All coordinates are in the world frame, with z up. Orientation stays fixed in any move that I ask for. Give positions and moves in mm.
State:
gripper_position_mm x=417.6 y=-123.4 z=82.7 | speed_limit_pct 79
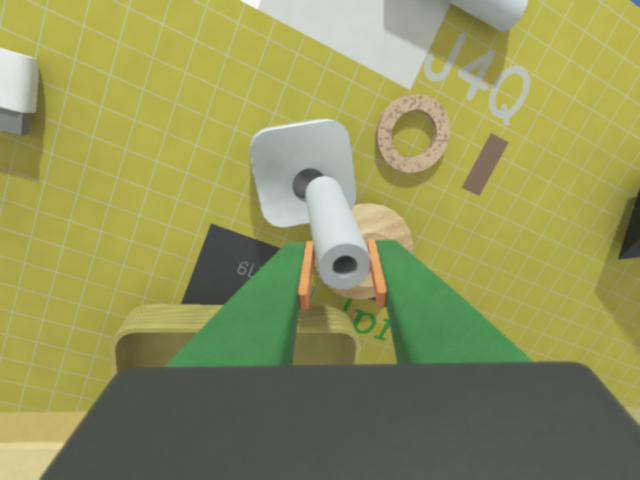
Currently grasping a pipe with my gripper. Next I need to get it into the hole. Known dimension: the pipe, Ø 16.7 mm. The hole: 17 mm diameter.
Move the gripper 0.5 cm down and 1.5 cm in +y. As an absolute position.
x=417.6 y=-108.4 z=77.7
